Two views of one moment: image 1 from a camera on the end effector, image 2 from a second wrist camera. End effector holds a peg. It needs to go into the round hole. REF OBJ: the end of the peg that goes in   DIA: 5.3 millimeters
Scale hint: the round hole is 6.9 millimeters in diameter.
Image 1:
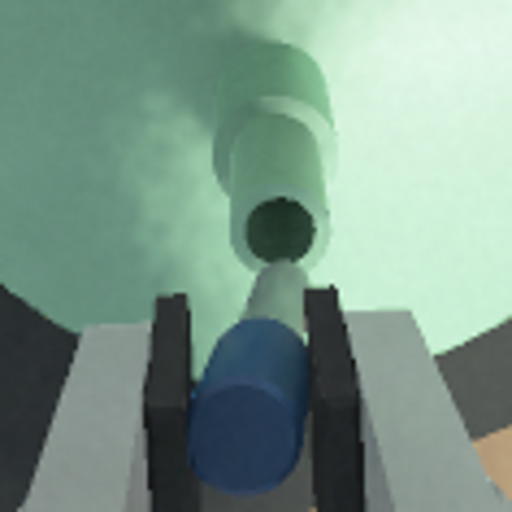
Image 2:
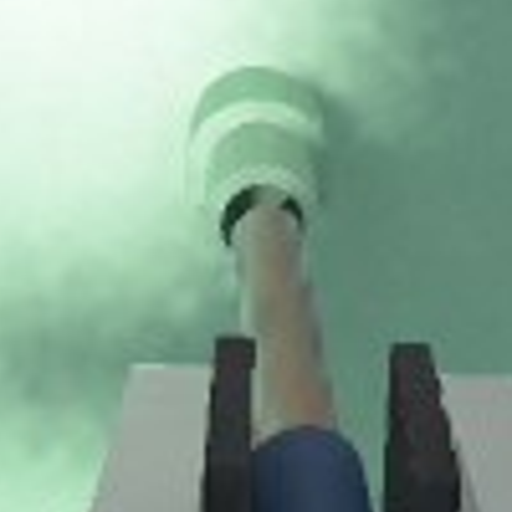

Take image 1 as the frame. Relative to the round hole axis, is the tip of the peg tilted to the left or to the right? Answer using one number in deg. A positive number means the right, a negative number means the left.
3
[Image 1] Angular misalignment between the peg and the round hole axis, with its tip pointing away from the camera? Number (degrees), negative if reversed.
12
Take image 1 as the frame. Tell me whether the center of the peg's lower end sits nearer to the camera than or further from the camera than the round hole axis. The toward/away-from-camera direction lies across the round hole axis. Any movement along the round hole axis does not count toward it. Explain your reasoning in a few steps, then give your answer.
Tip at x=282, y=289, round hole at x=280, y=231
Gap along the axis ≈ 11.6 mm
Pushed straight in, it lands at x=279, y=245
Its miss has a component of 13.4 px further from the camera
Scale that way ≈ 9.86 px/mm
Offset = 13.4 / 9.86 = 1.4 mm
Answer: further
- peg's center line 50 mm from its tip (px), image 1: x=246, y=419
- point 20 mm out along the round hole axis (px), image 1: x=285, y=310
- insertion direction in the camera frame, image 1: [0.00, -0.30, 0.95]
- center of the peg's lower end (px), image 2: x=267, y=238
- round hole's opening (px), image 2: x=262, y=225
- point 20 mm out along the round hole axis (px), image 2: x=267, y=280
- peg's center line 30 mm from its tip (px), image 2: x=297, y=437
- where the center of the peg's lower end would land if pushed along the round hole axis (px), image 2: x=264, y=208
